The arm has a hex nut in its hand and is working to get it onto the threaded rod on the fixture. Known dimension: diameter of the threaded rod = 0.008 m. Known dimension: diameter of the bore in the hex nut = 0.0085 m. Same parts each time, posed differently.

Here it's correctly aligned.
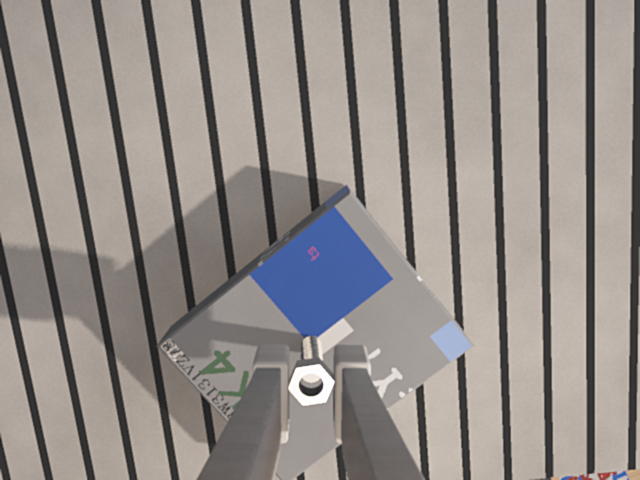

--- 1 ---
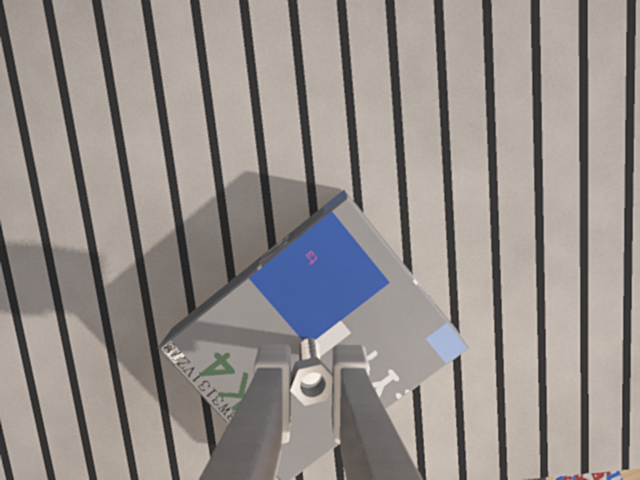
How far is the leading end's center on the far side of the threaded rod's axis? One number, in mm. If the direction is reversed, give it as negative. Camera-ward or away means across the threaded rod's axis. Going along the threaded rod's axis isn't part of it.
-2
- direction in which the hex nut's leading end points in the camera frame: [-0.20, -0.20, 0.96]

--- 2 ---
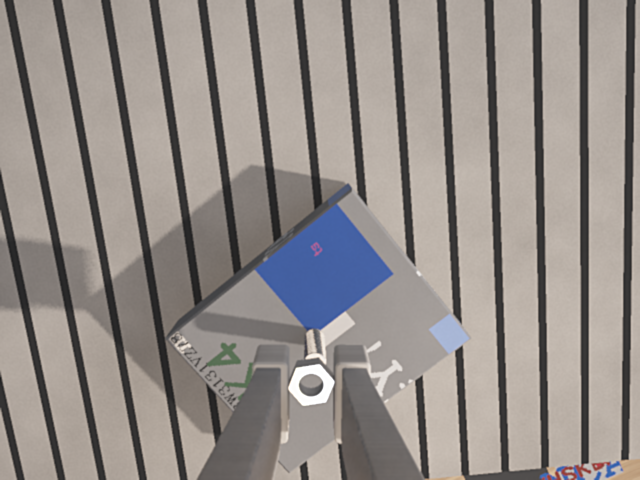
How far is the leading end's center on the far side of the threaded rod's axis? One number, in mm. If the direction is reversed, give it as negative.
0
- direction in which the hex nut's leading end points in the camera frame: [-0.02, -0.19, 0.98]

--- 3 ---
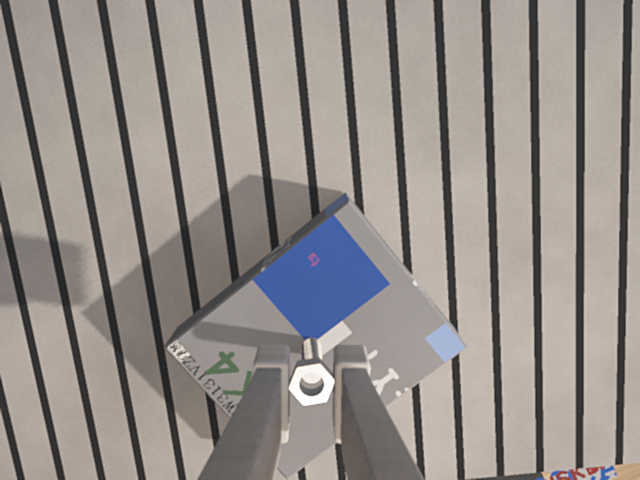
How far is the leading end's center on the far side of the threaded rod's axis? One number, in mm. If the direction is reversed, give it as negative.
-5
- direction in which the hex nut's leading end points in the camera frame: [-0.04, -0.14, 0.99]
